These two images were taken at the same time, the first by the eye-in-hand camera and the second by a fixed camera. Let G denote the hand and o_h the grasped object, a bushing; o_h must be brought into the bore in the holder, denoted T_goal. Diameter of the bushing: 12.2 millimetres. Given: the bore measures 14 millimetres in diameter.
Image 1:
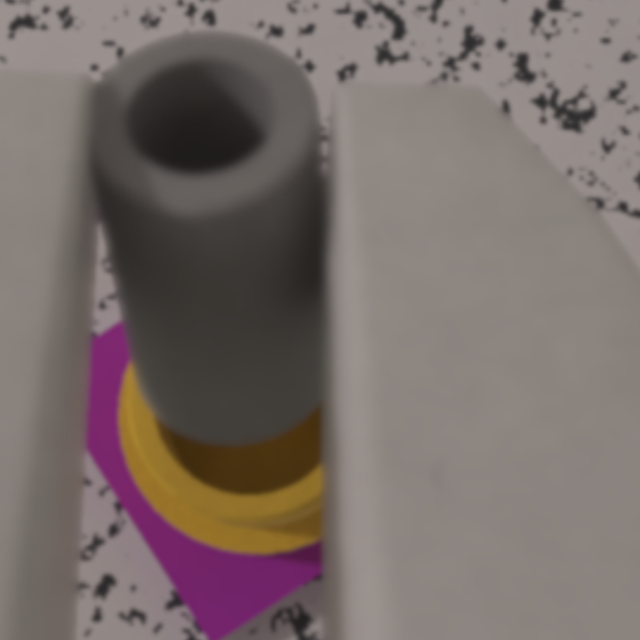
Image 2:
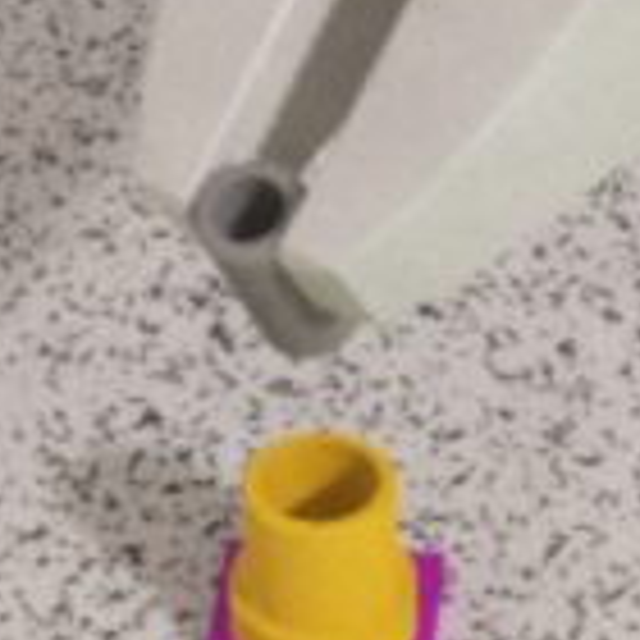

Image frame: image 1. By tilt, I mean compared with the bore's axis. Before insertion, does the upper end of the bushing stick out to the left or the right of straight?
left
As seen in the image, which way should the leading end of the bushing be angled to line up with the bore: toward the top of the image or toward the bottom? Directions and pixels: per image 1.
top
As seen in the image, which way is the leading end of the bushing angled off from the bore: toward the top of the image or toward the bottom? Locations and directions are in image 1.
bottom
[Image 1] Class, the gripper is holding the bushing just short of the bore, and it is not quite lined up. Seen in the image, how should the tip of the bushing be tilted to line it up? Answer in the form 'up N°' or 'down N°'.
up 27°
